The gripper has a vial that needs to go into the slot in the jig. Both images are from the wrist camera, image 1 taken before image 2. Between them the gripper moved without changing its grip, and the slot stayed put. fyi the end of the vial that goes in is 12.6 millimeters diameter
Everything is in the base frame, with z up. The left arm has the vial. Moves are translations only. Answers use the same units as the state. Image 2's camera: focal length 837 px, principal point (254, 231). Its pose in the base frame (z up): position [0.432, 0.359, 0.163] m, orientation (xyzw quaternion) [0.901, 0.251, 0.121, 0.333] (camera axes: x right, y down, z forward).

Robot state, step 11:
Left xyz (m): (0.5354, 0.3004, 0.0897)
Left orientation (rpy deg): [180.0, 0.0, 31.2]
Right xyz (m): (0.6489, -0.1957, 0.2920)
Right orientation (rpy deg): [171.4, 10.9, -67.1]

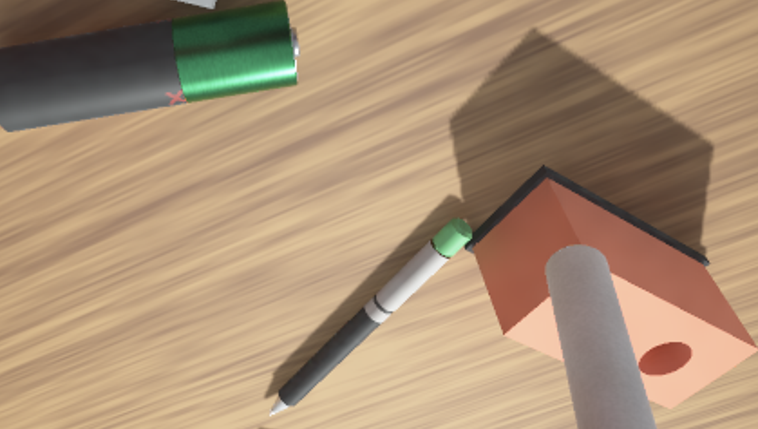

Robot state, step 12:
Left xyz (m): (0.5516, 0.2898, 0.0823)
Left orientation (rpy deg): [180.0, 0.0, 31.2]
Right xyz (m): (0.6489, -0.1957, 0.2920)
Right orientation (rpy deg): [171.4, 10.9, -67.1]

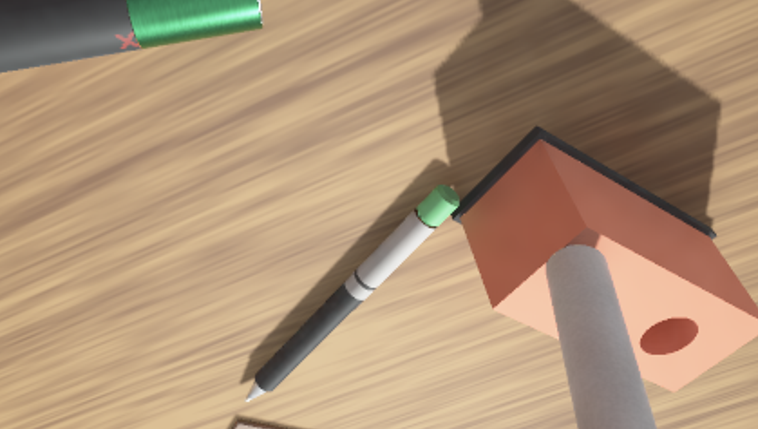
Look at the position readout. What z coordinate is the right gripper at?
0.2920 m

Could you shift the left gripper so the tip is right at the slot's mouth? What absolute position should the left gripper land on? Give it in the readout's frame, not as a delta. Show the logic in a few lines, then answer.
Now at (0.5516, 0.2898, 0.0823)
Move by (0.0402, -0.0067, -0.0021)
x: 0.5516 + 0.0402 = 0.5918
y: 0.2898 - 0.0067 = 0.2831
z: 0.0823 - 0.0021 = 0.0802
Answer: (0.5918, 0.2831, 0.0802)
